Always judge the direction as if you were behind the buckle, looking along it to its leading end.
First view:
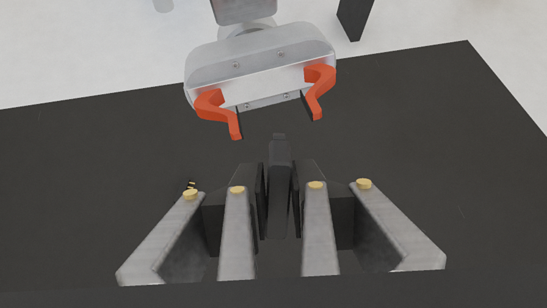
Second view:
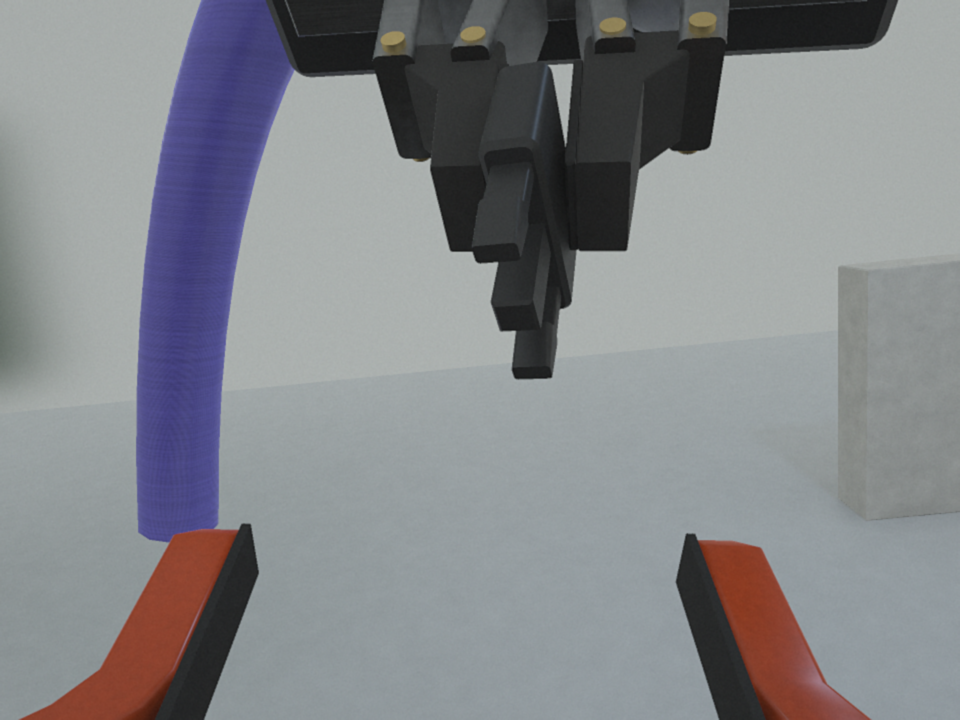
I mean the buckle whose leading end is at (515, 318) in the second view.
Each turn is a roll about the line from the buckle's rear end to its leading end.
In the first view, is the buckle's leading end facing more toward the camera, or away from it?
Away
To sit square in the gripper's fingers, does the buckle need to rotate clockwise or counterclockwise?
Counterclockwise
